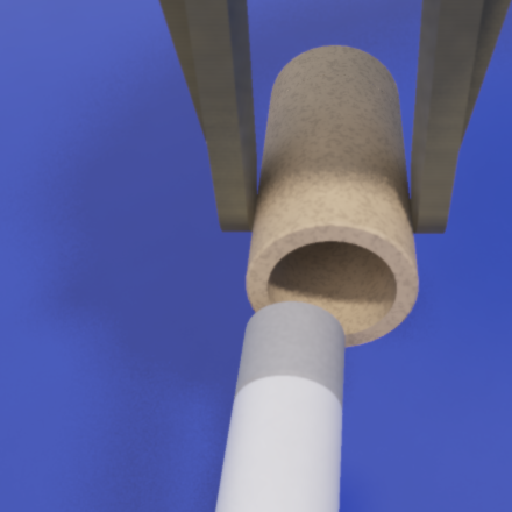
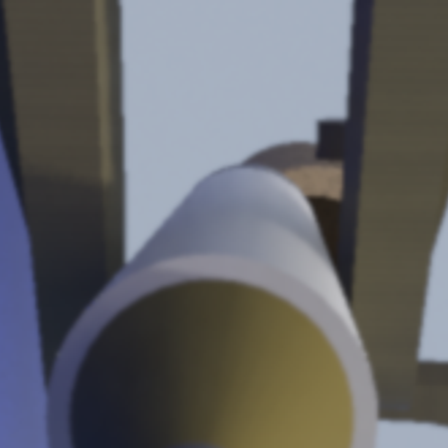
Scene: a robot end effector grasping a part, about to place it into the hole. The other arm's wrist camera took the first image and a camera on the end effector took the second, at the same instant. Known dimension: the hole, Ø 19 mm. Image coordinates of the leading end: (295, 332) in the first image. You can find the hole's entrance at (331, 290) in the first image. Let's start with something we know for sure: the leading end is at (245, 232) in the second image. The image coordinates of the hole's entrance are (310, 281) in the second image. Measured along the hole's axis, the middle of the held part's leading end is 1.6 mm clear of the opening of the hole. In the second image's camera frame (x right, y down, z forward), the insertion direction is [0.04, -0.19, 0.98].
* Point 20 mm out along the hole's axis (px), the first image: (330, 398)
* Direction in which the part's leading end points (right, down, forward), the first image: [0.06, -0.64, 0.77]
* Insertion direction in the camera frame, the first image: [0.03, -0.63, 0.77]
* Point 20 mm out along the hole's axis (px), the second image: (315, 305)
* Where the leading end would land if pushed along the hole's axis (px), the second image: (245, 231)
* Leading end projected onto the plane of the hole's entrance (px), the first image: (296, 324)
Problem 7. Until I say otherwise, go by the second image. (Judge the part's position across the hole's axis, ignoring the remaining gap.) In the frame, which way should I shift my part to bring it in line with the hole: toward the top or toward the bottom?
bottom
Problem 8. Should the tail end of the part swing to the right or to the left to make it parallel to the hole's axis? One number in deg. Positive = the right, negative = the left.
0
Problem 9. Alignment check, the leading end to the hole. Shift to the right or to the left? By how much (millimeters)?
7 mm right
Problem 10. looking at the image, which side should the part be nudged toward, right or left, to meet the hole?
right
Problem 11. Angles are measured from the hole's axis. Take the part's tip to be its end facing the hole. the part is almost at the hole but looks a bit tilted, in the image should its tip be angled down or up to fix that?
its tip should be angled up.
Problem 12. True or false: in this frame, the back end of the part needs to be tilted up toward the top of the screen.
False
